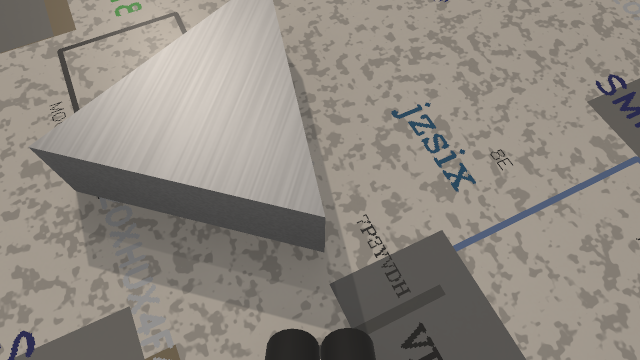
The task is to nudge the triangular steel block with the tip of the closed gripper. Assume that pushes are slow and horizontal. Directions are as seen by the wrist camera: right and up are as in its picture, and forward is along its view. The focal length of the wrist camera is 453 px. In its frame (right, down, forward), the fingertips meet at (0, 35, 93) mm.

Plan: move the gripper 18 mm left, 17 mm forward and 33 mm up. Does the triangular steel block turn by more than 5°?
Yes.

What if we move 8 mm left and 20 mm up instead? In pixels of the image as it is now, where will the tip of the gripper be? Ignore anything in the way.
(282, 252)
